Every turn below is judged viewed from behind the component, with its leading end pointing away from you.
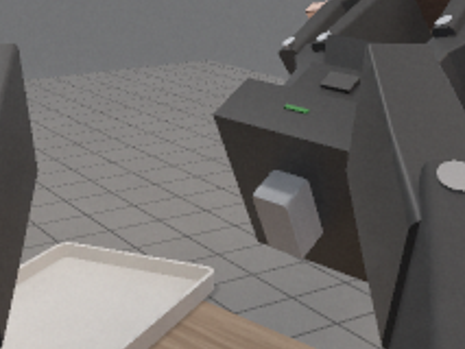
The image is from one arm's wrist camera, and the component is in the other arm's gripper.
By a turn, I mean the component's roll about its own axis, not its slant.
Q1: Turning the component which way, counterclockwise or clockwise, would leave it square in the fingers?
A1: clockwise
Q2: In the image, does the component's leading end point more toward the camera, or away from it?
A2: toward
